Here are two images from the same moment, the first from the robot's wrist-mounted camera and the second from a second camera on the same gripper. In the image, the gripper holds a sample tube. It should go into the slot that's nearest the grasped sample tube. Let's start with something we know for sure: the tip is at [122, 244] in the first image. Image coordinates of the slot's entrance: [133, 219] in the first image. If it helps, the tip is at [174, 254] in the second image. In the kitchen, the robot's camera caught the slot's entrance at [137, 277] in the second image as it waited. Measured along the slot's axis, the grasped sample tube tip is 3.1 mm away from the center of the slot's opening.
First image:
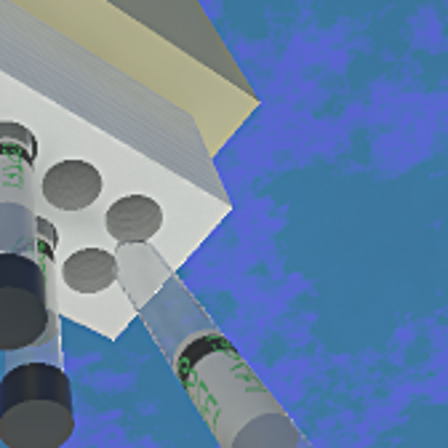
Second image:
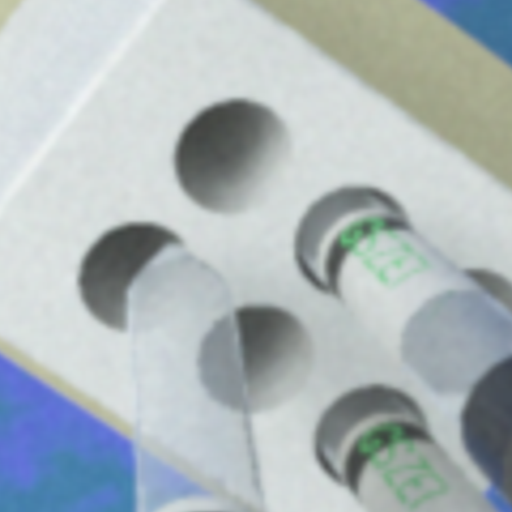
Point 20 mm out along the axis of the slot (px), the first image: [150, 287]
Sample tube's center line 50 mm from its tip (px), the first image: [233, 400]
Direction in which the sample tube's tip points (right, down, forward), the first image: [-0.27, -0.25, 0.93]
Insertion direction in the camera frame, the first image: [-0.10, -0.45, 0.89]
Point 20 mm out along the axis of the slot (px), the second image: [191, 365]
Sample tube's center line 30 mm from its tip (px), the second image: [196, 462]
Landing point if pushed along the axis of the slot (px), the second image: [166, 243]
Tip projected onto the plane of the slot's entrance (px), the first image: [120, 234]

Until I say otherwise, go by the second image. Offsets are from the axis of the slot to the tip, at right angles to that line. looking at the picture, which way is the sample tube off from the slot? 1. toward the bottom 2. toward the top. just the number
2

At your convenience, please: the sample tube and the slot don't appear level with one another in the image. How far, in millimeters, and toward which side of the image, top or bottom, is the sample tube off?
Toward the top, 3.4 mm

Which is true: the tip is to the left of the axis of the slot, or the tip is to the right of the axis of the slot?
Right

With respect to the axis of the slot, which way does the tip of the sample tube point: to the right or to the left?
Right

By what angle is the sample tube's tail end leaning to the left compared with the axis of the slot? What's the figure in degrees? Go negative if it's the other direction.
10

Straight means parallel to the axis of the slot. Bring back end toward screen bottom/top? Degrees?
Toward screen top, 11°

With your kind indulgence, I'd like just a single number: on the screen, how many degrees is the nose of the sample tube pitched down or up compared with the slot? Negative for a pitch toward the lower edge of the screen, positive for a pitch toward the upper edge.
+11°

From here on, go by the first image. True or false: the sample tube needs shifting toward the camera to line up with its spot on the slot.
True

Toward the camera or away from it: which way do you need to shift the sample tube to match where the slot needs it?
Toward

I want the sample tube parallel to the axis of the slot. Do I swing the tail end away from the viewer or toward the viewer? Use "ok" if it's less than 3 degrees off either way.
Away

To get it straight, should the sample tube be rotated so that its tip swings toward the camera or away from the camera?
Toward the camera
